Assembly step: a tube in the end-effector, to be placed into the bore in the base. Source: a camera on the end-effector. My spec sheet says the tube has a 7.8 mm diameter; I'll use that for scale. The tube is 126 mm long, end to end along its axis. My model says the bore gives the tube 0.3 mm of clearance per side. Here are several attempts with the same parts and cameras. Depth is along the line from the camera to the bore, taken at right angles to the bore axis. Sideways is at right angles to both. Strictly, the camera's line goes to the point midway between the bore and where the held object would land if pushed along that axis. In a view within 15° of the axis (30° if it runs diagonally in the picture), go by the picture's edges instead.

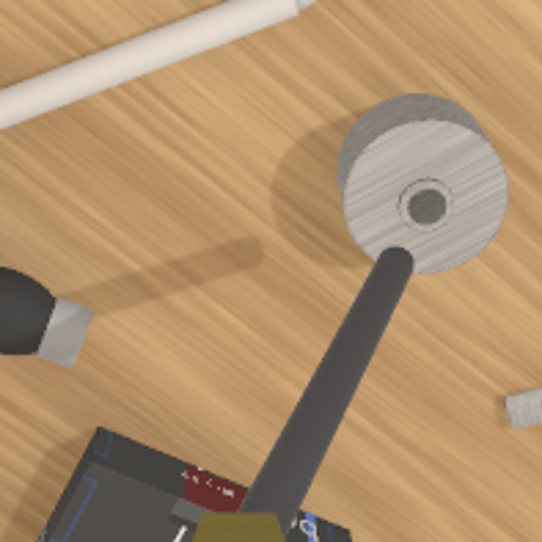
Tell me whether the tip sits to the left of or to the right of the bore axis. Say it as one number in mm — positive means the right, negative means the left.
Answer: -10

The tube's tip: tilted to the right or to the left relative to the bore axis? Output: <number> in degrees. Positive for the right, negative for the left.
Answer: 18

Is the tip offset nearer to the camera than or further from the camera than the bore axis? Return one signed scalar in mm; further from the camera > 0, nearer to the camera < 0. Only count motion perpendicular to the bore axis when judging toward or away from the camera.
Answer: 3

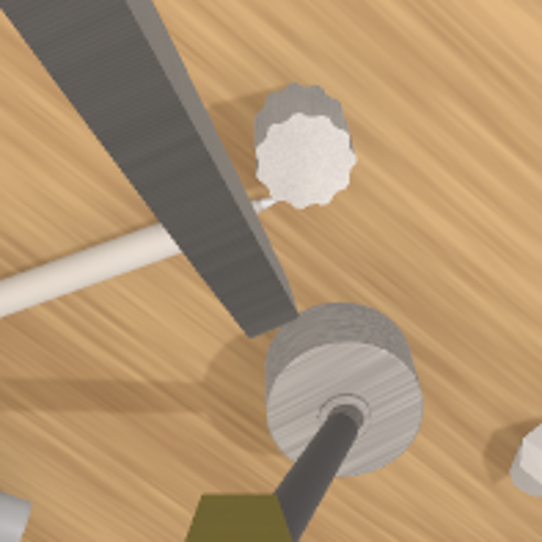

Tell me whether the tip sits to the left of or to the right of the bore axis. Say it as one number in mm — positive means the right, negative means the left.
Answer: -2

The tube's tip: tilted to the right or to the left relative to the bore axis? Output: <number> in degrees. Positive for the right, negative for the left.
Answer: 9

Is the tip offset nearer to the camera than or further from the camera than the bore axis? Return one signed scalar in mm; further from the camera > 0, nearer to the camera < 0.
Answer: -4

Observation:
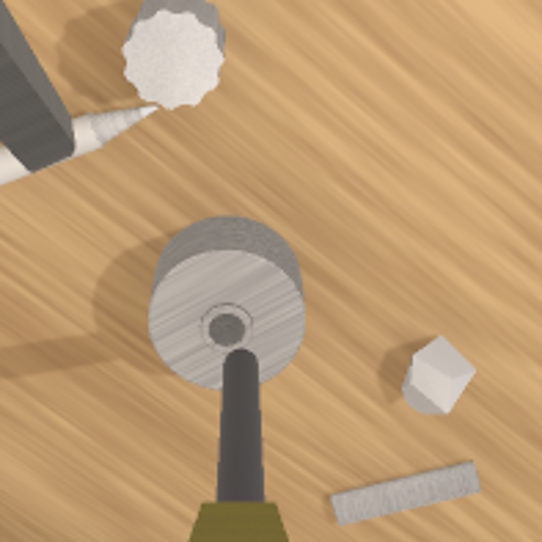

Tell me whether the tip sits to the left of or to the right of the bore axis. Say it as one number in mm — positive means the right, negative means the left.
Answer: 3

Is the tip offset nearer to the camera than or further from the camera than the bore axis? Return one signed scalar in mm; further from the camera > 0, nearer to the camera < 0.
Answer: 2

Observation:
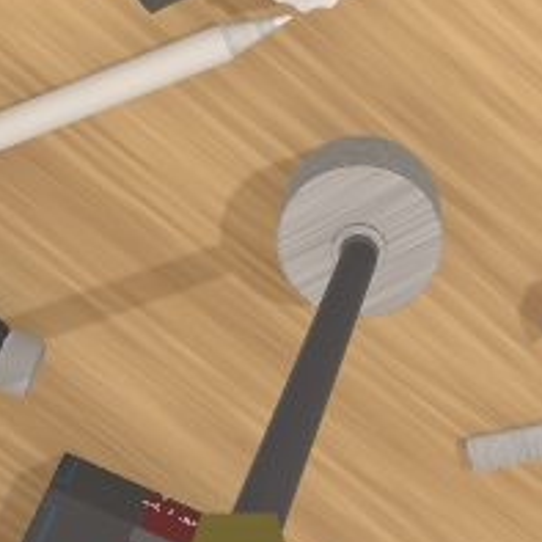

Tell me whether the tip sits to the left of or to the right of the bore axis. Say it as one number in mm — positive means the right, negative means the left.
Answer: 0

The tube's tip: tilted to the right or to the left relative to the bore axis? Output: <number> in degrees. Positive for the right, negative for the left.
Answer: 8

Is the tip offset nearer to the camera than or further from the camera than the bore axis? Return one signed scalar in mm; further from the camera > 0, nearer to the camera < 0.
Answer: -2

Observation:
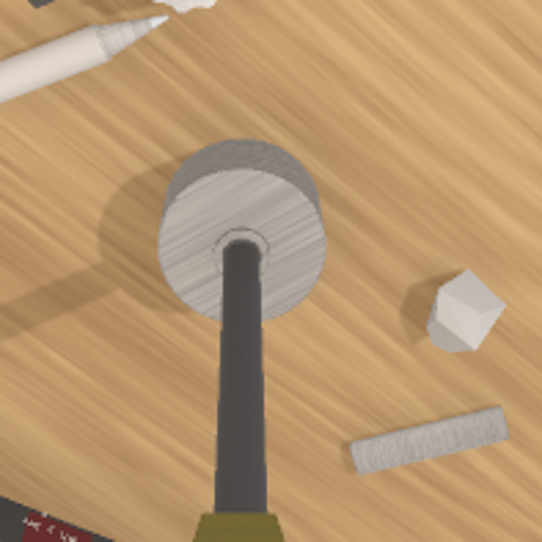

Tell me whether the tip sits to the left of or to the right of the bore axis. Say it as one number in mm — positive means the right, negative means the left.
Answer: 0

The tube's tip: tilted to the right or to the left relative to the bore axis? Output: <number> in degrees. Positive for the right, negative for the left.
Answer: 0

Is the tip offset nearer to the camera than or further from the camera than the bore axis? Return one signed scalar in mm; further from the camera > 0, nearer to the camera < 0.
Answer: 0

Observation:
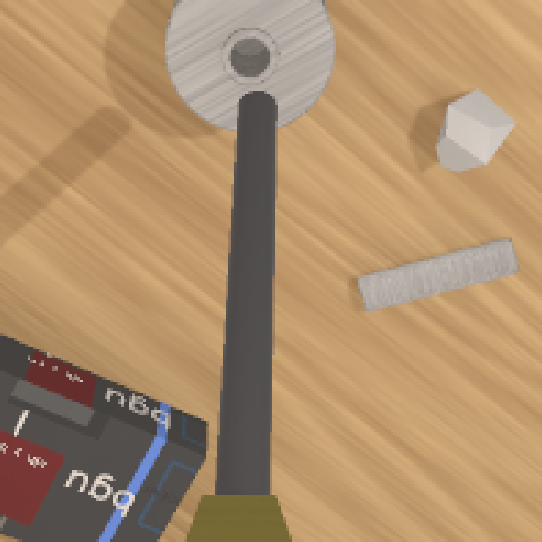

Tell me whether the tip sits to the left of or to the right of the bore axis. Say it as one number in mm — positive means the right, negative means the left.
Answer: 1

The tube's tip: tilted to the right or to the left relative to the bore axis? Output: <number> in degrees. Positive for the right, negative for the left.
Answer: 2

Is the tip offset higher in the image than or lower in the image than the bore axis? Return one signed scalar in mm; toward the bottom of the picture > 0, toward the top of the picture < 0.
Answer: 4

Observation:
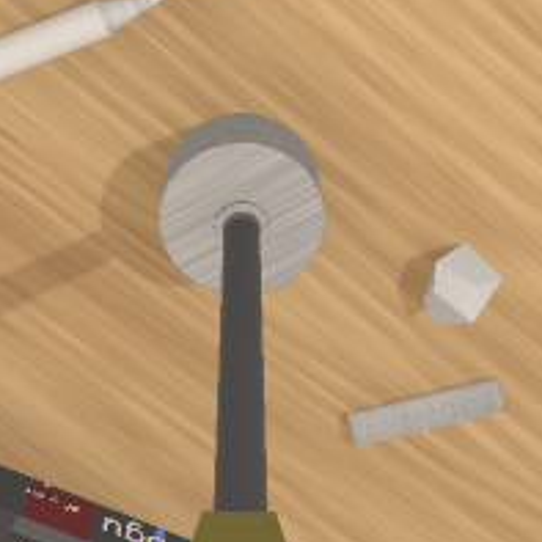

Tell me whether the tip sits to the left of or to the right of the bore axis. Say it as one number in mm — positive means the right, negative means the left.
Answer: 0

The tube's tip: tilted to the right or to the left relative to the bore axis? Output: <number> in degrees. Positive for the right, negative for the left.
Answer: 0

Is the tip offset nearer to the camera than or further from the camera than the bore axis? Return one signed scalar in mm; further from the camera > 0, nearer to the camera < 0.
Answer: -2
